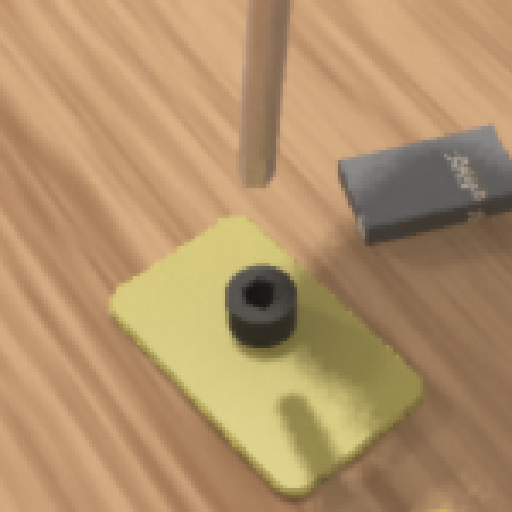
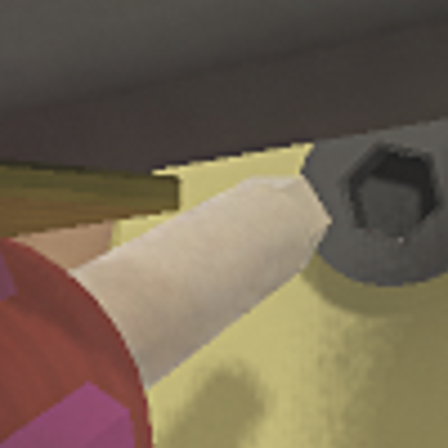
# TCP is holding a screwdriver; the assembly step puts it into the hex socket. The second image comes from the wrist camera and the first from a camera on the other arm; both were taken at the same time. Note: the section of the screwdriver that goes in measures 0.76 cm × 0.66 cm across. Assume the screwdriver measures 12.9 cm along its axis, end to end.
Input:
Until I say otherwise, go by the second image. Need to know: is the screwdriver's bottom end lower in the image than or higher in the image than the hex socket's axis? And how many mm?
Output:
lower, 2.9 mm
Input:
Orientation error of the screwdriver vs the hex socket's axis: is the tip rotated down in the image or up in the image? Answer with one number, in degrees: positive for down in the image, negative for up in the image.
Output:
-7.0
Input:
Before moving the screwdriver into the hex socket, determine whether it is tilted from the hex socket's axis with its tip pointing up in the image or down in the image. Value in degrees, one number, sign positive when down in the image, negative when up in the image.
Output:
-7.0
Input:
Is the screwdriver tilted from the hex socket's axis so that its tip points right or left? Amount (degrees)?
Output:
right, 1.4°
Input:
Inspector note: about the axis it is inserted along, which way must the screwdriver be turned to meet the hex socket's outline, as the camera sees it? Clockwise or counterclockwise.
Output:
clockwise
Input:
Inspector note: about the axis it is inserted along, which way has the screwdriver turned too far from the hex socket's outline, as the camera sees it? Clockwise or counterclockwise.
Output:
counterclockwise
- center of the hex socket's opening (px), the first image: (260, 293)
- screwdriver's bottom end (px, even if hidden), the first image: (255, 175)
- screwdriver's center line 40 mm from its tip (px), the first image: (266, 42)
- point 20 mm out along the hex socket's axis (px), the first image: (257, 238)
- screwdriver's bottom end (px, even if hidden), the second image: (278, 222)
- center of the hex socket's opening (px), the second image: (390, 193)
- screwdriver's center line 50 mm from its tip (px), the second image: (114, 327)
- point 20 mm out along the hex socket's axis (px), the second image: (363, 188)
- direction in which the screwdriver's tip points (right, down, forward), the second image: [0.39, -0.24, 0.89]
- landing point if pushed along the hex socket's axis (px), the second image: (356, 226)
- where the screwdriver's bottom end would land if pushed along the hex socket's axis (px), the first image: (263, 307)
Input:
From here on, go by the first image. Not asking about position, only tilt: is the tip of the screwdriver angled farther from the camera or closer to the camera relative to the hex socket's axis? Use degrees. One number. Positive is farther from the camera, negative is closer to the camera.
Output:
5.5
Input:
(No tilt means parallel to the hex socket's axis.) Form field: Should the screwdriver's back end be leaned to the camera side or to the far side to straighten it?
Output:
The back end should be leaned 5.5° to the far side.
